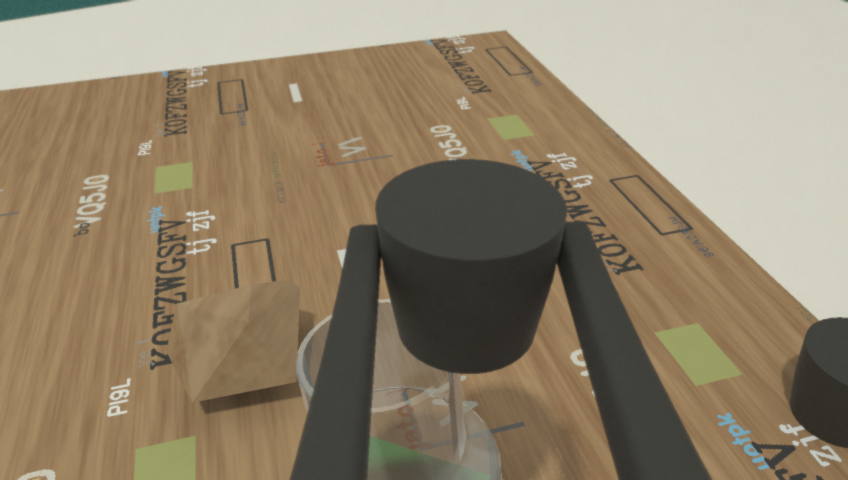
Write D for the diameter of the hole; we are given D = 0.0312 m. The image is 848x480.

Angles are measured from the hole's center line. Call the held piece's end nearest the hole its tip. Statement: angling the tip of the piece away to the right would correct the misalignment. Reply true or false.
true
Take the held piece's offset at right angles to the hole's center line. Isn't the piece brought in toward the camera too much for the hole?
Yes
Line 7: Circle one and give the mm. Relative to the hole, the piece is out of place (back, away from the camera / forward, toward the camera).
Forward, toward the camera, 6.4 mm
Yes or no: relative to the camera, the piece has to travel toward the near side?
No
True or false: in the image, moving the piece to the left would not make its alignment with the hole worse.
True
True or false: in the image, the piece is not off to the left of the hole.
True
